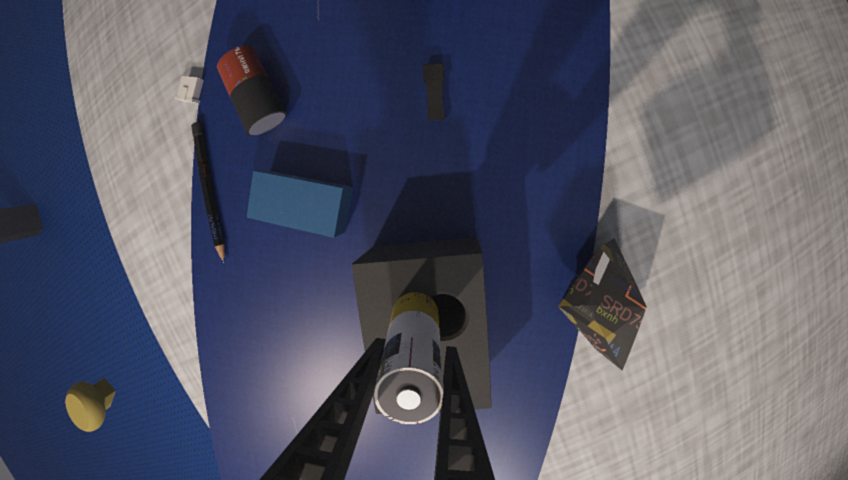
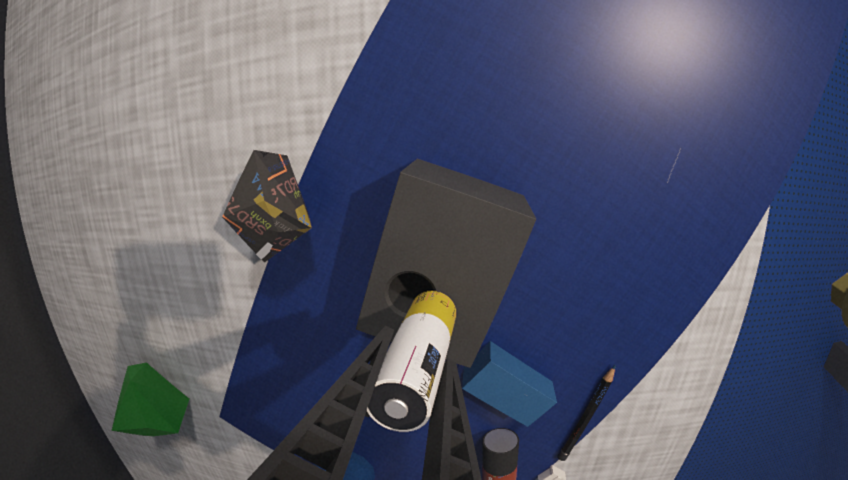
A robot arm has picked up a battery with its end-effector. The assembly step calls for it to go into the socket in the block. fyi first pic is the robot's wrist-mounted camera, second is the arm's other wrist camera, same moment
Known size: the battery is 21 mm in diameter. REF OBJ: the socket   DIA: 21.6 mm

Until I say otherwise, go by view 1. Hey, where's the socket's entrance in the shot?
[442, 316]
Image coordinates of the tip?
[415, 313]
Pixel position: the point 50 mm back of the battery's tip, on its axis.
[411, 365]
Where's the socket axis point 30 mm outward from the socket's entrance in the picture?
[440, 342]
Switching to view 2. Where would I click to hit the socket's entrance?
[410, 295]
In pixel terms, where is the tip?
[433, 311]
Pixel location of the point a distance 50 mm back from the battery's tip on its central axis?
[410, 372]
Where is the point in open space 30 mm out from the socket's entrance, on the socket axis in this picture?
[398, 329]
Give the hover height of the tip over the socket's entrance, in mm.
1.9 mm
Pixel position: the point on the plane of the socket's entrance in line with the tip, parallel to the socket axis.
[434, 309]
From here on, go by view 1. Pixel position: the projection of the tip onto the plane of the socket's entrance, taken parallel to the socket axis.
[415, 312]
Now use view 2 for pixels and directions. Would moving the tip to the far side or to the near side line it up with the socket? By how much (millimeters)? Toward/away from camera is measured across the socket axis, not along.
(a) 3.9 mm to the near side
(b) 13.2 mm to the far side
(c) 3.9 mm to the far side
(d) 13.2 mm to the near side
a
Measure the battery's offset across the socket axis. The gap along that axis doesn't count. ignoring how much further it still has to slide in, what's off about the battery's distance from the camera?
it's too far
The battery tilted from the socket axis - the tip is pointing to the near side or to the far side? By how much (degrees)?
Far side, 3°
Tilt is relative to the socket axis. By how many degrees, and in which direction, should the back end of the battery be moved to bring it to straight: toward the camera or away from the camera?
3°, away from the camera
